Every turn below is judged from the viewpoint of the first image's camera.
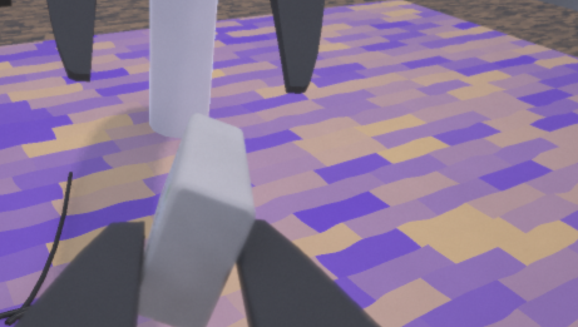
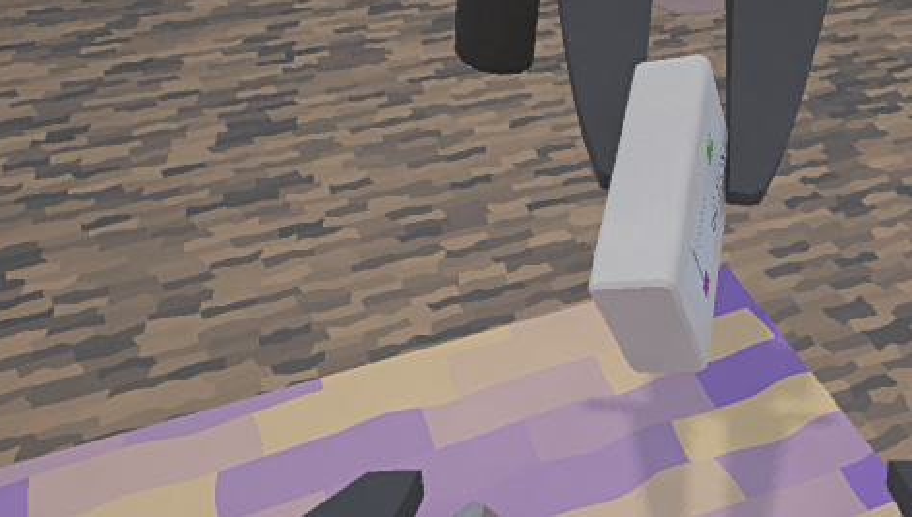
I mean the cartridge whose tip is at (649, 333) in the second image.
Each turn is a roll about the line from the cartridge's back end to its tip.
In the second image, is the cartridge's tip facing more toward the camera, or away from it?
Toward
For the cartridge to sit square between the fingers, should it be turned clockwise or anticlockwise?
Anticlockwise
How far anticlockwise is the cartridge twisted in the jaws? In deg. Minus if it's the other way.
-21
